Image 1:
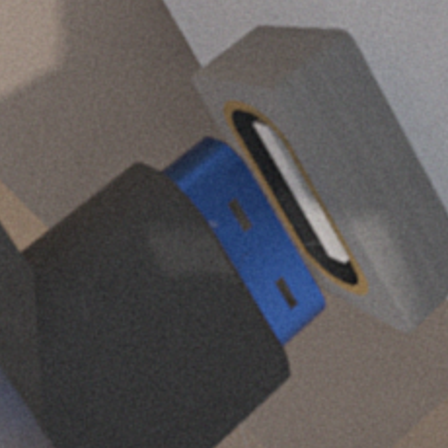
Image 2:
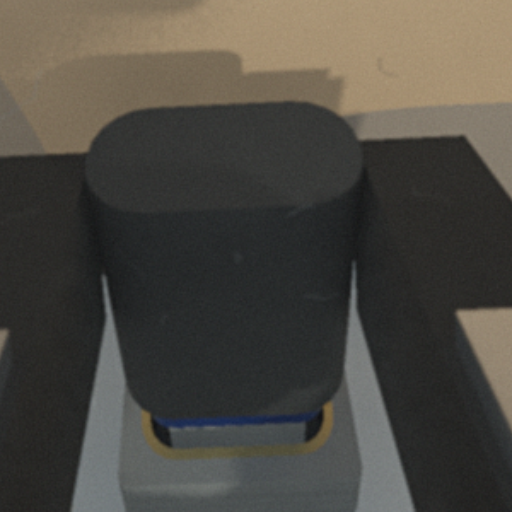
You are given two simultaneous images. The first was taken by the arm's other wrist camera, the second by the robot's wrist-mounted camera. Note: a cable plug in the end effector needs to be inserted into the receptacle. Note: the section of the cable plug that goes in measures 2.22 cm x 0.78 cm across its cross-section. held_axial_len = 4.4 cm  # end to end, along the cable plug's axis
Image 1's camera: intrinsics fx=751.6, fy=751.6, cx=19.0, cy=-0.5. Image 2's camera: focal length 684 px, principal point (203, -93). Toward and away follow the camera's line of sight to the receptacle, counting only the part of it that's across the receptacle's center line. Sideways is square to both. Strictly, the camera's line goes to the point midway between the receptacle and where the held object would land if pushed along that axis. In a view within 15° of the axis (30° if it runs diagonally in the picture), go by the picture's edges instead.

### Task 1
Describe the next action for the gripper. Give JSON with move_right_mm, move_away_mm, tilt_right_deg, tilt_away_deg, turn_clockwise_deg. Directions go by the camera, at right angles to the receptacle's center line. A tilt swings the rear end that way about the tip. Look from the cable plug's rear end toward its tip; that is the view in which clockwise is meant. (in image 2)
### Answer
{"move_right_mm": 0.0, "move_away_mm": -0.1, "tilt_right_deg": 0, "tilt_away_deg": 0, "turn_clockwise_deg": 0}
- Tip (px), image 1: (264, 221)
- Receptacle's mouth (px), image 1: (293, 197)
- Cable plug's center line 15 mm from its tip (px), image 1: (156, 314)
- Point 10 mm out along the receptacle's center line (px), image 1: (224, 256)
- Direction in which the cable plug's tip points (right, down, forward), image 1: [0.80, -0.54, 0.25]
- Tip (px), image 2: (235, 391)
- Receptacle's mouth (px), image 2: (236, 409)
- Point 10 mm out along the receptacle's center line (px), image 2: (234, 368)
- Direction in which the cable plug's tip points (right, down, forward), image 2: [0.05, 0.87, 0.49]
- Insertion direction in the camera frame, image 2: [0.05, 0.87, 0.49]
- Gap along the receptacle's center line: 4.2 mm
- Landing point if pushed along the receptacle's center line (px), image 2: (236, 408)
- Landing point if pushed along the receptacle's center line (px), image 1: (293, 197)
